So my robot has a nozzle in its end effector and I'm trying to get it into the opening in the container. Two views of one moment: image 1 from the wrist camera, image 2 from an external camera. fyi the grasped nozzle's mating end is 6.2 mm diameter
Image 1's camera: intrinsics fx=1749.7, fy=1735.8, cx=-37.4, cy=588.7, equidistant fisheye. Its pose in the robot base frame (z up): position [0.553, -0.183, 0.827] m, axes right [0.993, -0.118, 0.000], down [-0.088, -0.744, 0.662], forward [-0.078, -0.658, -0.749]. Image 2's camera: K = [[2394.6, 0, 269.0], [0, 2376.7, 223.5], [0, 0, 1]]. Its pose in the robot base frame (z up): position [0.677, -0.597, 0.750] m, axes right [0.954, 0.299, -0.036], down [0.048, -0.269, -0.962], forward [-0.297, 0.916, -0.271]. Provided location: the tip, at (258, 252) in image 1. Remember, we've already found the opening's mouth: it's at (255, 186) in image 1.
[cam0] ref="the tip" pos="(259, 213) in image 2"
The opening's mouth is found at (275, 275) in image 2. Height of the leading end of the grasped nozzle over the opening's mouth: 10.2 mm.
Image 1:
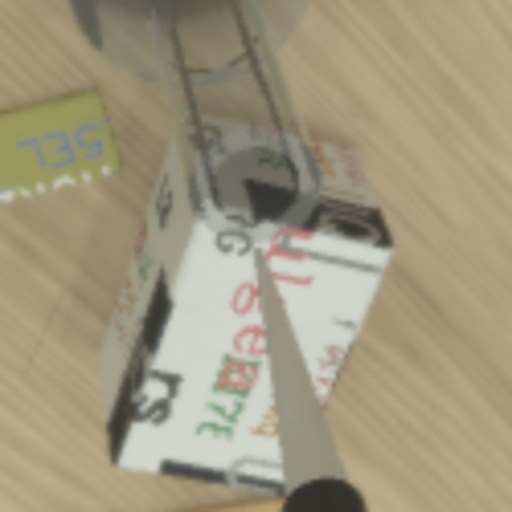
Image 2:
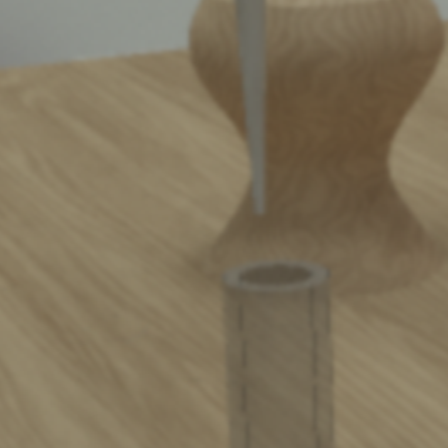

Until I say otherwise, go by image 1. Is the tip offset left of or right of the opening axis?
Left
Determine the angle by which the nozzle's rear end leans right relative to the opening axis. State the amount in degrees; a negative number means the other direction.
0
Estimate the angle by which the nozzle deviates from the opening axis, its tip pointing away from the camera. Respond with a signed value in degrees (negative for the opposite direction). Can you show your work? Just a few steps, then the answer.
Tip at (258, 252)
30 mm back along its center line: (295, 398)
If it were straight, that would be at (299, 406)
The difference has a component of 8.9 px closer to the camera
At about 8.13 px/mm, that's 8.9 / 8.13 = 1.1 mm
Its rear end leans asin(1.1 / 30) = 2° that way, so its tip points farther from the camera
Answer: 2
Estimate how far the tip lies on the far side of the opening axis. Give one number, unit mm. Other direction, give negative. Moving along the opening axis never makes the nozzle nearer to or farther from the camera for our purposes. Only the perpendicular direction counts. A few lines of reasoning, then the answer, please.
Image 1: tip at (258, 252), opening at (255, 186)
Image 2: tip at (259, 213), opening at (275, 275)
Let g be the gap along the axis, d the offset away from image 1's camera, and s the offset to the right in image 1
s ≈ -1.8 mm
In image 1 it looks 7.3 mm out along the axis: 0.49 g + 0.87 d + 0.01 s = 7.3
In image 2 it looks 9.0 mm out along the axis: 0.96 g - 0.29 d - 0.03 s = 9.0
Solving: g = 10.1 mm, d = 2.7 mm
Answer: 2.7
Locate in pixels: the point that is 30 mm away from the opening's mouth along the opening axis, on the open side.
(295, 324)
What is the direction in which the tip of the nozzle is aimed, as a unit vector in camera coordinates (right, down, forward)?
[0.02, -0.64, 0.77]
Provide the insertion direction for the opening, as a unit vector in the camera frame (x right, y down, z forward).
[0.00, -0.66, 0.75]
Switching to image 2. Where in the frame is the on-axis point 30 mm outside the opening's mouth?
(268, 73)
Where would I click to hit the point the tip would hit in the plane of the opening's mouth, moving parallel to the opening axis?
(262, 280)
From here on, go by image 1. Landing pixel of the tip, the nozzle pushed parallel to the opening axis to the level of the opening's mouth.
(246, 208)
